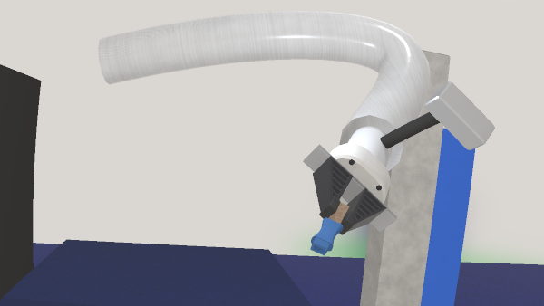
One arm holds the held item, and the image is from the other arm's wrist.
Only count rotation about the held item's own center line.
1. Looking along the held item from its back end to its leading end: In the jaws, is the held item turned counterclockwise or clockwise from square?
Clockwise
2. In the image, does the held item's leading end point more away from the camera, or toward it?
Toward
